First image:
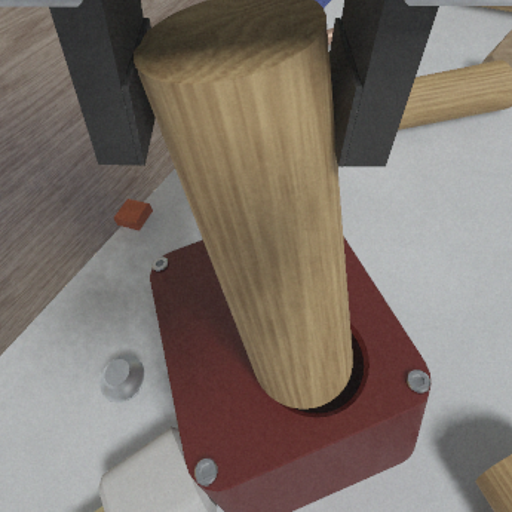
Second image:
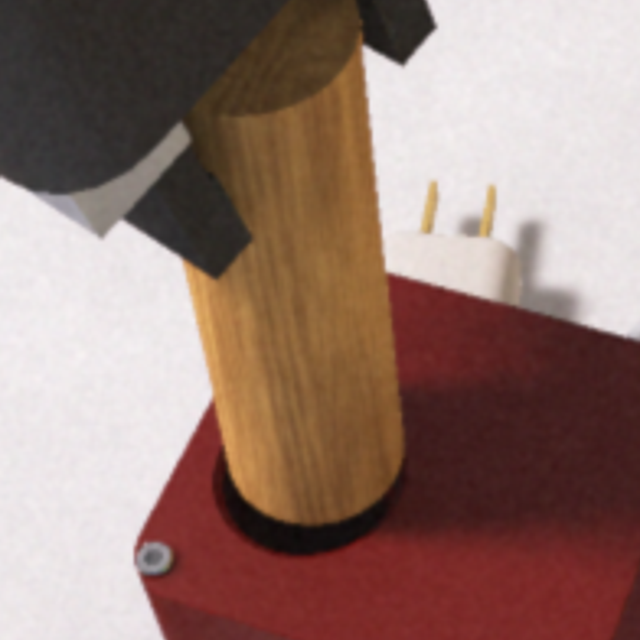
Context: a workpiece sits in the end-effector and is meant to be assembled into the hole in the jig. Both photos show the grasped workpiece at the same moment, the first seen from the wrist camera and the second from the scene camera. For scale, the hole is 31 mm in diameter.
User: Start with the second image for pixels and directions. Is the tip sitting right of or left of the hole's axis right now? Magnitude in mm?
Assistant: right, 2.1 mm
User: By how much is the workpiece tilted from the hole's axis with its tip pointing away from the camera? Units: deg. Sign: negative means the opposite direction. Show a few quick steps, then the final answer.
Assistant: Tip at (315, 447)
50 mm back along its center line: (288, 280)
If it were straight, that would be at (275, 277)
The difference has a component of 5.6 px towards the camera
At about 5.1 px/mm, that's 5.6 / 5.1 = 1.1 mm
Its top leans asin(1.1 / 50) = 1° that way, so its tip points away from the camera
Answer: 1
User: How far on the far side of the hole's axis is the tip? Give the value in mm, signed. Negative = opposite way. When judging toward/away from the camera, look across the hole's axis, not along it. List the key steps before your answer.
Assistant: The second image: tip at (315, 447), hole at (309, 473)
The first image: tip at (301, 355), hole at (312, 357)
Let g be the gap along the axis, d the offset away from the second image's camera, and s the offset to the right in the second image
s ≈ 2.1 mm
In the second image it looks 4.0 mm out along the axis: 0.54 g + 0.84 d = 4.0
In the first image it looks 0.9 mm out along the axis: 0.39 g - 0.71 d + 0.59 s = 0.9
Solving: g = 3.6 mm, d = 2.5 mm
Answer: 2.5
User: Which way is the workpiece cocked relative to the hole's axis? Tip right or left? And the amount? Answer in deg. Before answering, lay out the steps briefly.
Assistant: Tip at (315, 447)
50 mm back along its center line: (288, 280)
If it were straight, that would be at (275, 277)
The difference has a component of 11.7 px right
At about 6.48 px/mm, that's 11.7 / 6.48 = 1.8 mm
Its top leans asin(1.8 / 50) = 2° that way, so its tip points left
Answer: left, 2 deg
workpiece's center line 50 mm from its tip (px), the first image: (278, 256)
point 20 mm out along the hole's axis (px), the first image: (307, 327)
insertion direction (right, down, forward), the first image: [0.19, 0.73, 0.66]
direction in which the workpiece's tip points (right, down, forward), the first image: [0.21, 0.75, 0.63]
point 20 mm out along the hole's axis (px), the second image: (294, 410)
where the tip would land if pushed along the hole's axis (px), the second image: (318, 458)
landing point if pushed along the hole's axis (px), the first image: (302, 360)
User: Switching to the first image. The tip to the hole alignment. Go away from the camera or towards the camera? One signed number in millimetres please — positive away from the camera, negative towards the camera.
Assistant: 0.5
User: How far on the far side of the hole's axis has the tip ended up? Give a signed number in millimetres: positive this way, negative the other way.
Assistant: -0.5
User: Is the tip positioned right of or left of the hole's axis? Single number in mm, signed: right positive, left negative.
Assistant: -3.2
